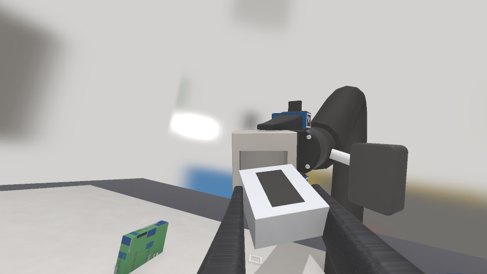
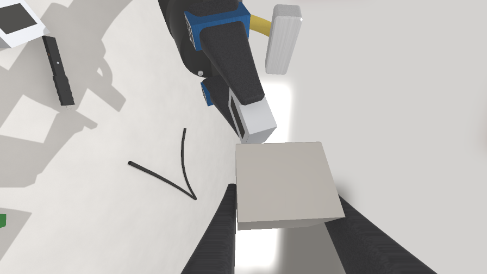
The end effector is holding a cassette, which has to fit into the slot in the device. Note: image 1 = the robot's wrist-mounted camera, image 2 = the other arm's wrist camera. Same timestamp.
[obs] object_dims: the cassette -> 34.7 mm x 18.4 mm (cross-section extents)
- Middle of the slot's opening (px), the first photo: (263, 163)
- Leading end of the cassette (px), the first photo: (265, 179)
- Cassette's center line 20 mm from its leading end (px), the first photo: (276, 200)
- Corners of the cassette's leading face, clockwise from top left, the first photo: (238, 170), (291, 163), (288, 187), (239, 194)
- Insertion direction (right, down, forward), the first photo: [0.06, -0.10, 0.99]
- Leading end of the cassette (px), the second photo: (258, 138)
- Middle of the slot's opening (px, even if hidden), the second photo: (270, 161)
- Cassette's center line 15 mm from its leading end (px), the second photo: (251, 119)
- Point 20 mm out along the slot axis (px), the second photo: (266, 135)
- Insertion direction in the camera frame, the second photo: [0.05, 0.86, -0.51]
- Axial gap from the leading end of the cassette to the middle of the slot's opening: 16.8 mm
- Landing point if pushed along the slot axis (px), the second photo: (260, 161)
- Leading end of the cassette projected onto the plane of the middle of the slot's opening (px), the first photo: (263, 171)
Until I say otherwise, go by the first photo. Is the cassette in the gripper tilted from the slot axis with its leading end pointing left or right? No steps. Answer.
Left
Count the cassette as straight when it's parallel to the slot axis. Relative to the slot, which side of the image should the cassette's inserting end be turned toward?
Right
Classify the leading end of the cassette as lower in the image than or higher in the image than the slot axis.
Lower
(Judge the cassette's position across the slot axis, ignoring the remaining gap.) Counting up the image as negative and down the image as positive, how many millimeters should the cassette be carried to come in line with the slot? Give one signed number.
-6.3 mm
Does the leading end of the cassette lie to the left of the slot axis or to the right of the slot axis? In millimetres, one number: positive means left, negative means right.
-0.4
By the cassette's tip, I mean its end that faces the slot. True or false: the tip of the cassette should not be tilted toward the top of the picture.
True
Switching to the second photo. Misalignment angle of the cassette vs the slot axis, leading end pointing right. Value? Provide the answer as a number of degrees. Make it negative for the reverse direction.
+13
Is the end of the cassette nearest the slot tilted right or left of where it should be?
right
